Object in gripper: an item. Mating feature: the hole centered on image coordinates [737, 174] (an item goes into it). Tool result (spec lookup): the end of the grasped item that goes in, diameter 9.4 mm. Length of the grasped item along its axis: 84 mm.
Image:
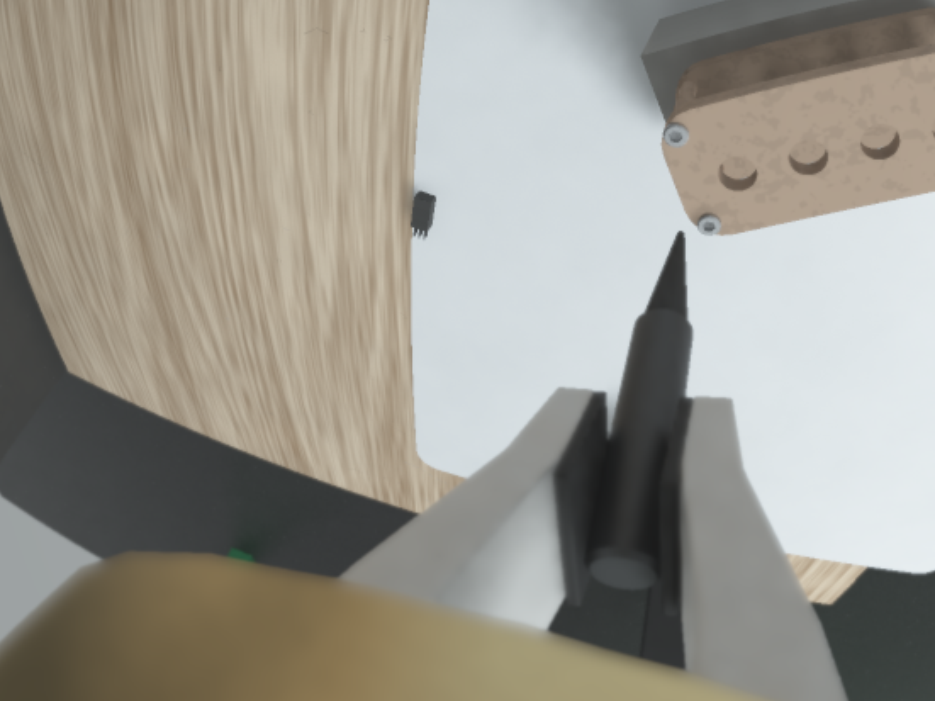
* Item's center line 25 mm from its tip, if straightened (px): (668, 304)
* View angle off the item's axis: 34.1 degrees

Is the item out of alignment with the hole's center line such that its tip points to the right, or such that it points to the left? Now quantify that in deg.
0.0 degrees
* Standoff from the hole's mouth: 32 mm
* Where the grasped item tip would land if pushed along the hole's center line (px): (693, 168)
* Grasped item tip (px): (680, 234)
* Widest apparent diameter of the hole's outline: 39 px
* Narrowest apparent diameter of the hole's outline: 34 px

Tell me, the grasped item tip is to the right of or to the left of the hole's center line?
Left
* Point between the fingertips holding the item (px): (643, 455)
